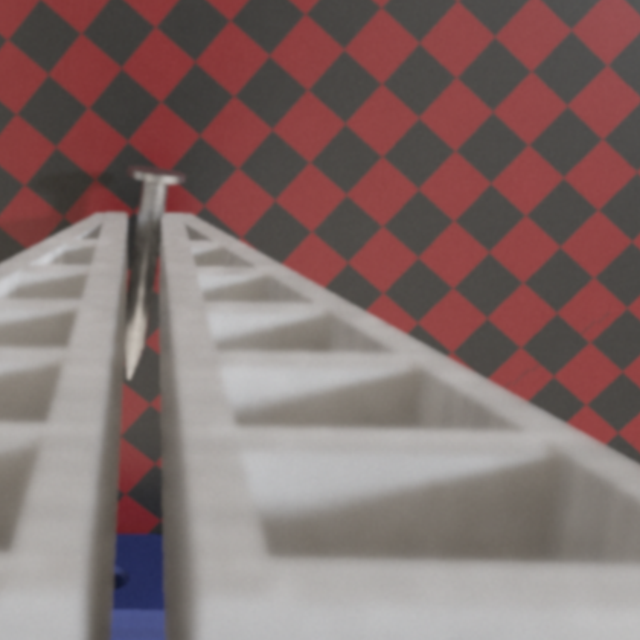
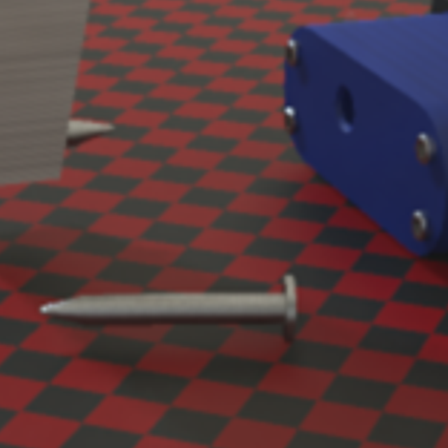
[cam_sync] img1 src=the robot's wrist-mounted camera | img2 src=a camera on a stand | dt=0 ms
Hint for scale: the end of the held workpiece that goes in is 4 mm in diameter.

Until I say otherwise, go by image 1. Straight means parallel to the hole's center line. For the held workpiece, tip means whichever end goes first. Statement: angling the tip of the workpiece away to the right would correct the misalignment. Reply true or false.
true
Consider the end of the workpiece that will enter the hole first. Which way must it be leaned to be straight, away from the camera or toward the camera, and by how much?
Away from the camera, 4°
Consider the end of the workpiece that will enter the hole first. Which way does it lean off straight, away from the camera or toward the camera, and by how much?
Toward the camera, 4°
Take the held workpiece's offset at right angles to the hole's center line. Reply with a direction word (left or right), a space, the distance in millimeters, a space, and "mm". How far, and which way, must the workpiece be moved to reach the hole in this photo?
left 3.2 mm
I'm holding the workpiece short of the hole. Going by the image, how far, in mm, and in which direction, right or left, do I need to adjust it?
3.2 mm, left
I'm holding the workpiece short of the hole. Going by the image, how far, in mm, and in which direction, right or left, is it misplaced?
3.2 mm, right
